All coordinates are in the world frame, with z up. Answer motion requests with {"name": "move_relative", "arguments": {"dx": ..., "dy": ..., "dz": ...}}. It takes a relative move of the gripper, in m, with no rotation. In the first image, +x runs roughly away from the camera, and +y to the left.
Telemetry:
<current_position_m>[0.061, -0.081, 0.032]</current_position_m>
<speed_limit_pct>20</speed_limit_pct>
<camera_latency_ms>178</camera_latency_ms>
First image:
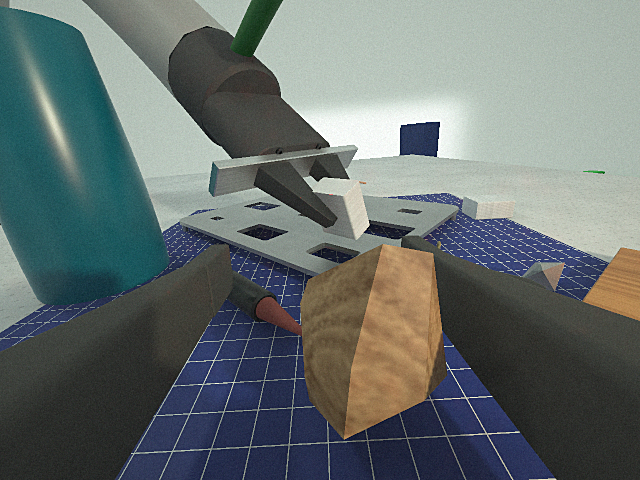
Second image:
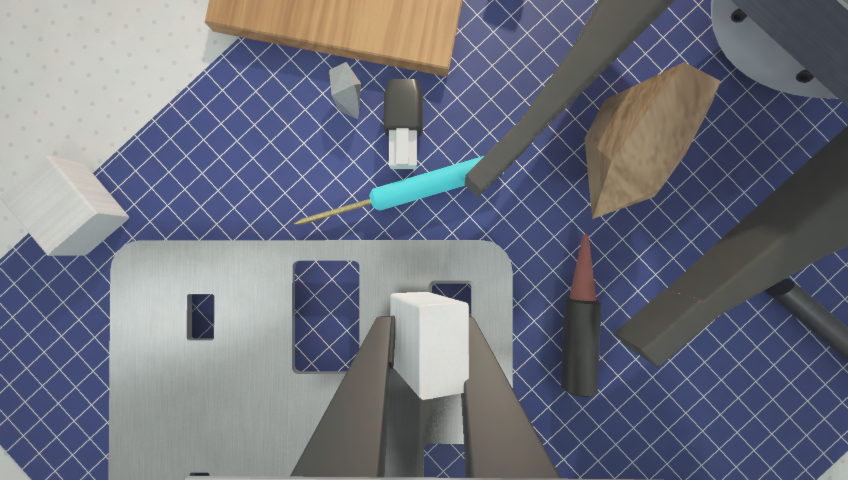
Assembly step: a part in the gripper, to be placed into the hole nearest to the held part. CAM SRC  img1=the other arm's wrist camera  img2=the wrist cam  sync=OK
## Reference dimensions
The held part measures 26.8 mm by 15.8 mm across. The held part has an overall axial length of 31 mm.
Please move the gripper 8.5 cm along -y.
{"name": "move_relative", "arguments": {"dx": 0.000, "dy": -0.085, "dz": 0.000}}
